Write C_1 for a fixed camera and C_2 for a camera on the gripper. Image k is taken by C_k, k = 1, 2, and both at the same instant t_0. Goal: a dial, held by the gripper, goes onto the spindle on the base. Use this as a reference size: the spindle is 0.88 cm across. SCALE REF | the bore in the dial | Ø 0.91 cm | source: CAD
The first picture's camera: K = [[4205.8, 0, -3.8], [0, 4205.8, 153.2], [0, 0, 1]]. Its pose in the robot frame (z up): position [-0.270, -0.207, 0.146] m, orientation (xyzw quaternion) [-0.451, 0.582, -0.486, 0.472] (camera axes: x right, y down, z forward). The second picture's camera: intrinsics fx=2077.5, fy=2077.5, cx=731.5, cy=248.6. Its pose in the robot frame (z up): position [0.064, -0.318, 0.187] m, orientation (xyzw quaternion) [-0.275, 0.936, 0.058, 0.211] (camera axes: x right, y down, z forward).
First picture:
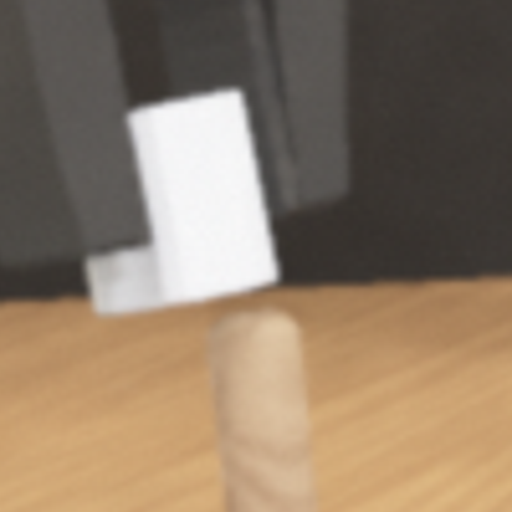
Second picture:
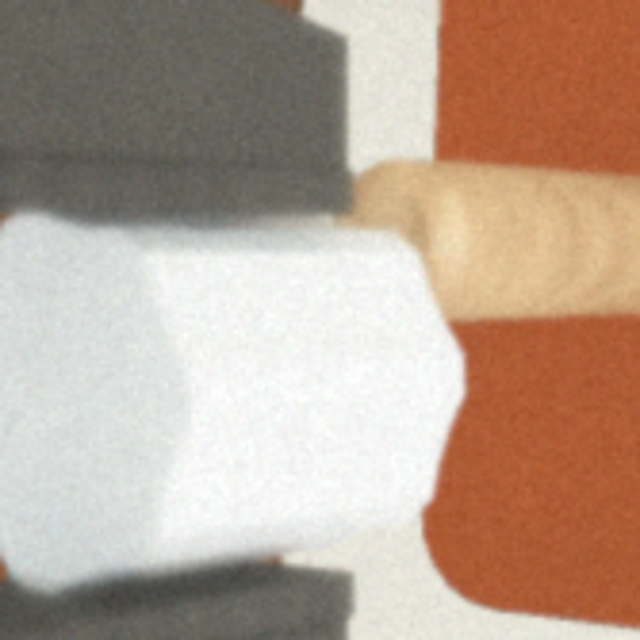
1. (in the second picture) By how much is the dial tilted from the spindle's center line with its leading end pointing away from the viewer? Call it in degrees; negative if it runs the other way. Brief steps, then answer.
If it were straight, the dial would be seen about 36° from end-on
It's seen about 43° from end-on
Its rear end leans 43 - 36 = 7° away from the viewer, so its leading end points toward the viewer
Answer: -7
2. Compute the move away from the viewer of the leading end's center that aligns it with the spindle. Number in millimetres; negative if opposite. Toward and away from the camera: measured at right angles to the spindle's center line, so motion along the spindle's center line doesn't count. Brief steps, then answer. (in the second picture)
The second picture: leading end at (337, 379), spindle at (383, 240)
The first picture: leading end at (186, 298), spindle at (250, 315)
Let g be the gap along the axis, d the offset away from the second picture's camera, and s the offset downward in the second picture
s ≈ 7.2 mm
In the second picture it looks 2.2 mm out along the axis: 0.57 g + 0.82 d - 0.05 s = 2.2
In the first picture it looks 2.2 mm out along the axis: 0.99 g + 0.09 d - 0.09 s = 2.2
Solving: g = 2.8 mm, d = 1.2 mm
Answer: -1.2
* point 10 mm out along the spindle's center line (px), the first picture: (239, 211)
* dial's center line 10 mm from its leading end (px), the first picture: (164, 194)
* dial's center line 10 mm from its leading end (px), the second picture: (191, 390)
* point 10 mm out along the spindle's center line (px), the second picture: (263, 237)
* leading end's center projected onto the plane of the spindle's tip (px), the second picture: (368, 376)
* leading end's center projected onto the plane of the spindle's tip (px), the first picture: (189, 328)
